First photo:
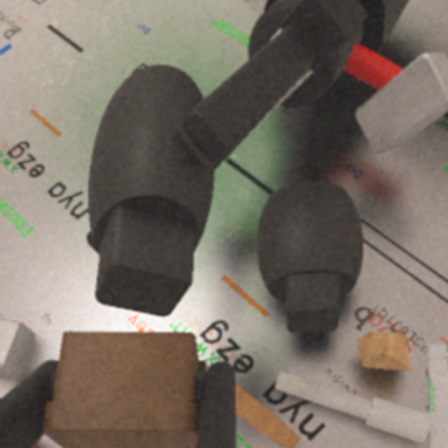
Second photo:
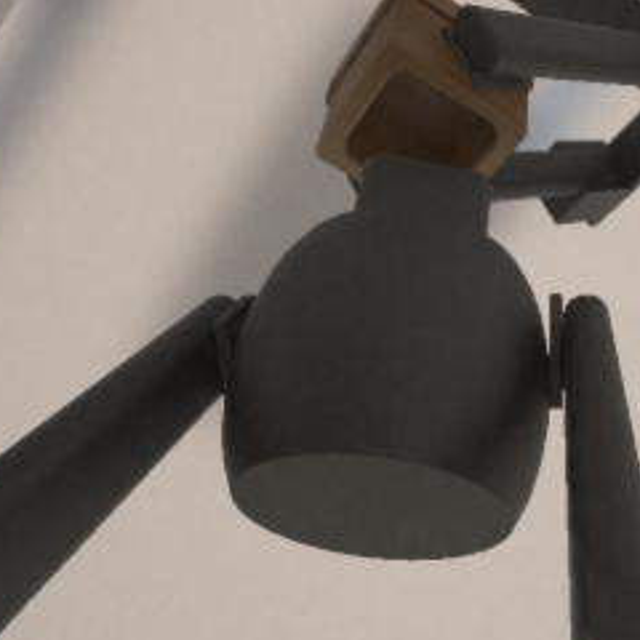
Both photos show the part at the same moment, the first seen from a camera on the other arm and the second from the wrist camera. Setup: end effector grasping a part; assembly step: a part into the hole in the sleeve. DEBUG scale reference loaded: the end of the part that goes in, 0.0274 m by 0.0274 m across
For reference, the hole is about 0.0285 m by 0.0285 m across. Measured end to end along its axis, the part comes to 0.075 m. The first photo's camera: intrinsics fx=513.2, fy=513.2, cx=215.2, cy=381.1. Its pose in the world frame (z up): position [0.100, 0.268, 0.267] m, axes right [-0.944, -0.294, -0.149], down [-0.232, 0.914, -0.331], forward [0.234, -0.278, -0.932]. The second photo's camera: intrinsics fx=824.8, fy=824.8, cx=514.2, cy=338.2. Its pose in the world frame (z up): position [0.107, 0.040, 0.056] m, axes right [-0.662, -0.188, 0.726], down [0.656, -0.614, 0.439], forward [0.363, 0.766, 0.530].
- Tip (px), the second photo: [422, 208]
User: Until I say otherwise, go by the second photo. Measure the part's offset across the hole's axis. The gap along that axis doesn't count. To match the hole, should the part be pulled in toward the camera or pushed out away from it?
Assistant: Pulled in
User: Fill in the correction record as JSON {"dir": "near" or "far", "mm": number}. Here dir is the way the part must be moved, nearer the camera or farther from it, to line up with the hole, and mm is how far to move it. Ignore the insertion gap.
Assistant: {"dir": "near", "mm": 1.3}
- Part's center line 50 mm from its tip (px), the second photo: [394, 388]
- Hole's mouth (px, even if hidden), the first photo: [138, 358]
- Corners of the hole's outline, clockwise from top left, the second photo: [397, 67], [503, 133], [438, 207], [338, 151]
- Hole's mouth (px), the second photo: [419, 142]
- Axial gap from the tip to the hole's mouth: 21.5 mm
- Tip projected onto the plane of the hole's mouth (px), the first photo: [136, 354]
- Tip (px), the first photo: [142, 293]
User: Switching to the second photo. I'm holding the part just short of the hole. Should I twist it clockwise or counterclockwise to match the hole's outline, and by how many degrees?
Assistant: Clockwise, 24 degrees.
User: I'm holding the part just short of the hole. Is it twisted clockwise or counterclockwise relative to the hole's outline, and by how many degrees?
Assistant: Counterclockwise, 24 degrees.
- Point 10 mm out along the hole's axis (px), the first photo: [140, 330]
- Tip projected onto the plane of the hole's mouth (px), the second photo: [432, 149]
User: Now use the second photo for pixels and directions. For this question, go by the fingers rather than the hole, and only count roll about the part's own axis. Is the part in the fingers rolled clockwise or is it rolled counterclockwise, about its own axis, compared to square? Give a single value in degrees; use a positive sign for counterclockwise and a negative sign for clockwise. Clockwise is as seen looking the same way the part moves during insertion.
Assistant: -14
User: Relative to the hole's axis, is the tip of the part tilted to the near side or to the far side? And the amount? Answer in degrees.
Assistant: 0°
